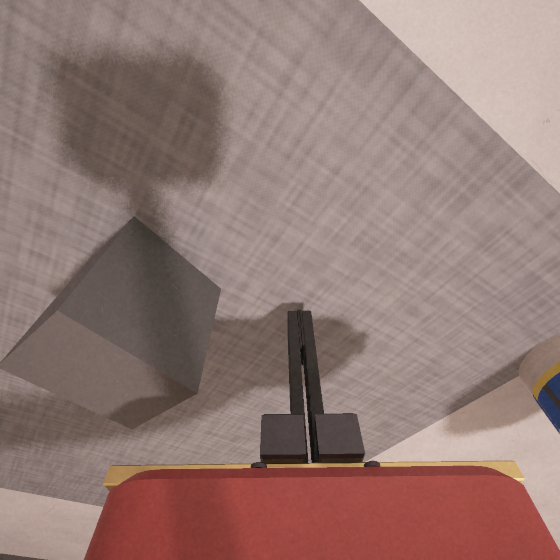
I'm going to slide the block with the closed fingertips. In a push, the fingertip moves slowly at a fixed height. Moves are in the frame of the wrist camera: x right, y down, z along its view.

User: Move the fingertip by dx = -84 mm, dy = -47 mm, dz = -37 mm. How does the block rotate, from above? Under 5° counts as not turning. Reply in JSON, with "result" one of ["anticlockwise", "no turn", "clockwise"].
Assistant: {"result": "anticlockwise"}

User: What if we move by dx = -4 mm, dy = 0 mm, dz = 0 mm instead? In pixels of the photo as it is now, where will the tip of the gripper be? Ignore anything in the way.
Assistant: [292, 320]
